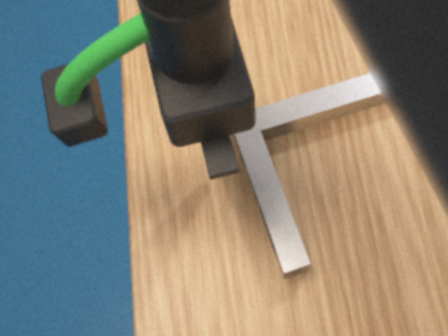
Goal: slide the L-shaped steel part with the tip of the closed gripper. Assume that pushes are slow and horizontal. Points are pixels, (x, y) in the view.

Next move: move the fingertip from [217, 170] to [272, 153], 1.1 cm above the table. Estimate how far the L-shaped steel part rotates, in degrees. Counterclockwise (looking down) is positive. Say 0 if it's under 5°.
0
